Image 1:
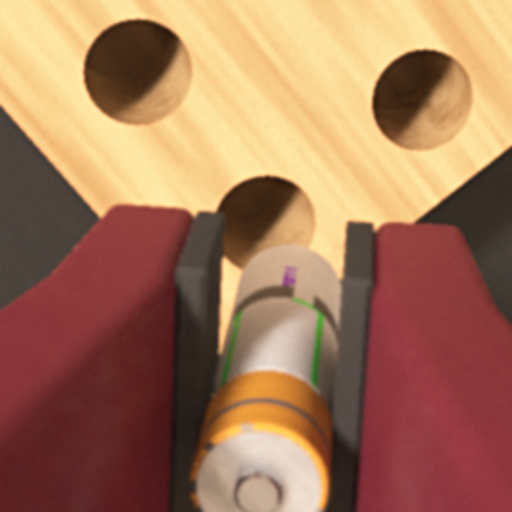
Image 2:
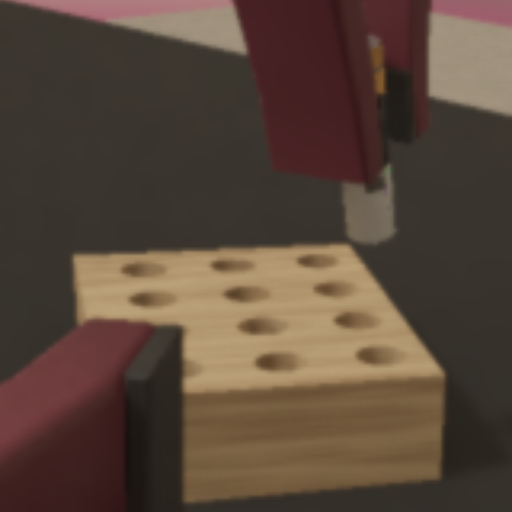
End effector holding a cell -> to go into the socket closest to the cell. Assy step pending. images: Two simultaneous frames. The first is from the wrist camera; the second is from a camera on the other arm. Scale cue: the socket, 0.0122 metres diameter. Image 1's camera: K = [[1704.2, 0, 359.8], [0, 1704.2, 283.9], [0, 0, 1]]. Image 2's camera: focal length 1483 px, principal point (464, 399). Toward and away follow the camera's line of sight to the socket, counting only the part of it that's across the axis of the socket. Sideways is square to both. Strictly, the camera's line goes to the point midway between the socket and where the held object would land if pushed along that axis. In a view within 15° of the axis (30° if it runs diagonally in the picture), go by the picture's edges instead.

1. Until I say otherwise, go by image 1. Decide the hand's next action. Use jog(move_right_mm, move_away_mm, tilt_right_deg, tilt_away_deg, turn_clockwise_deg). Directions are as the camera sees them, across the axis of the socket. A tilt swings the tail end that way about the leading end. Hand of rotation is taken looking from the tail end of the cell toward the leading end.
jog(0.9, 3.0, 11, 6, 0)
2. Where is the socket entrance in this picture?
(265, 225)
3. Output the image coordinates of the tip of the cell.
(289, 292)
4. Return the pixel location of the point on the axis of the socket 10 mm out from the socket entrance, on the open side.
(278, 252)
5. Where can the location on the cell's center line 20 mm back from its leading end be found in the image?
(277, 368)
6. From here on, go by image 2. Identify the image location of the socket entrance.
(380, 355)
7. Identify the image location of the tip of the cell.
(371, 232)
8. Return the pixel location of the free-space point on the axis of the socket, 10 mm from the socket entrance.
(382, 314)
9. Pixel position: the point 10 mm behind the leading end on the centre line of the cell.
(367, 192)
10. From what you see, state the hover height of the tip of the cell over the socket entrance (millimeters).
30
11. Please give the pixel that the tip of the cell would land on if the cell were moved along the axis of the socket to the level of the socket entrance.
(368, 356)
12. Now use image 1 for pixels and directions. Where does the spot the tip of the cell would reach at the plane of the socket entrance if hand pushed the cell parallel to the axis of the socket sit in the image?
(246, 207)
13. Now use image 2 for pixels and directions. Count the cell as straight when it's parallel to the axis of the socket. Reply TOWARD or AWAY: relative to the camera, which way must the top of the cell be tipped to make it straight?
AWAY
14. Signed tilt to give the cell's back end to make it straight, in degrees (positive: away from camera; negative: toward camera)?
+12°
